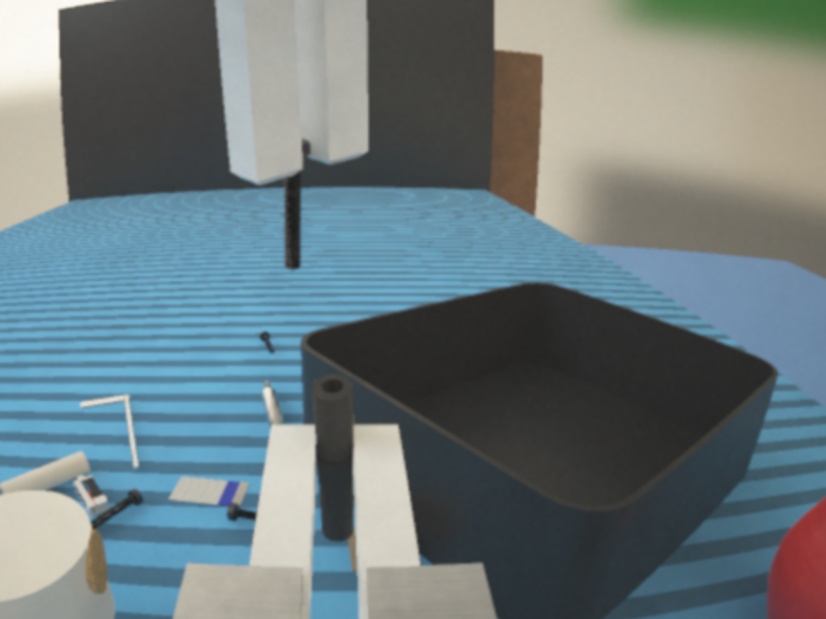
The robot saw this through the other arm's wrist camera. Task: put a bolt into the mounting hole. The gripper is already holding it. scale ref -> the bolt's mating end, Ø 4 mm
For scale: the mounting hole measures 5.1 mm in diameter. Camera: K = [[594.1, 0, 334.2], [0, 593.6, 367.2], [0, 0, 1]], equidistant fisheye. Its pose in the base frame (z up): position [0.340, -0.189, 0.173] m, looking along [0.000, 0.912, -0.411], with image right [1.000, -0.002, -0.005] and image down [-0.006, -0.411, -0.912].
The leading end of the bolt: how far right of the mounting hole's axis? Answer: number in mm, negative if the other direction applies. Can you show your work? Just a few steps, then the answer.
Tip at (292, 266), mounting hole at (332, 386)
Gap along the axis ≈ 20.9 mm
Pushed straight in, it lands at (298, 340)
Its miss has a component of 31.8 px left
Scale that way ≈ 4.19 px/mm
Offset = 31.8 / 4.19 = 7.6 mm
So: -7.6
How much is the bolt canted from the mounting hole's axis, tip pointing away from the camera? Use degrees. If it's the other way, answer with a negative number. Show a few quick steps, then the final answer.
Tip at (292, 266)
20 mm back along its center line: (292, 184)
If it were straight, that would be at (287, 186)
The difference has a component of 1.5 px away from the camera
At about 1.5 px/mm, that's 1.5 / 1.5 = 1.0 mm
Its back end leans asin(1.0 / 20) = 3° that way, so its tip points towards the camera
So: -3
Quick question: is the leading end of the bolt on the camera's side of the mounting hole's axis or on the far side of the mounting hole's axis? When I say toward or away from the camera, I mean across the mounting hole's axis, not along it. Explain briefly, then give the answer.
Tip at (292, 266), mounting hole at (332, 386)
Gap along the axis ≈ 20.9 mm
Pushed straight in, it lands at (298, 340)
Its miss has a component of 47.1 px away from the camera
Scale that way ≈ 2.49 px/mm
Offset = 47.1 / 2.49 = 18.9 mm
So: far side
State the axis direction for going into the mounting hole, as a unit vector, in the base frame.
[0.02, 0.22, -0.97]
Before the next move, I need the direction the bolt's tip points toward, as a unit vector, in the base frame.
[-0.04, 0.17, -0.98]
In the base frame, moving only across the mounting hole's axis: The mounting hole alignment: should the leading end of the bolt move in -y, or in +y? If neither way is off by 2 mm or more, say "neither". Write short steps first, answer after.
Move right ≈ 7.6 mm, along [1.00, 0.05, 0.03]
Move away from the camera ≈ -18.9 mm, along [-0.06, 0.97, 0.22]
y: 7.6 × 0.05 + -18.9 × 0.97 = -18.0 mm
So: -y
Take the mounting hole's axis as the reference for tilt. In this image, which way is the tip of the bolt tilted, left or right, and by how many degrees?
Left, 3 degrees
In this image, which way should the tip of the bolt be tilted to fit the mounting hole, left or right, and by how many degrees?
Right, 3 degrees
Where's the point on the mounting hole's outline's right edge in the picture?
(343, 385)
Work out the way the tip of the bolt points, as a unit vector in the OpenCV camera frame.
[-0.03, 0.83, 0.56]
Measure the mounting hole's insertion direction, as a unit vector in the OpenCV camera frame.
[0.03, 0.80, 0.60]
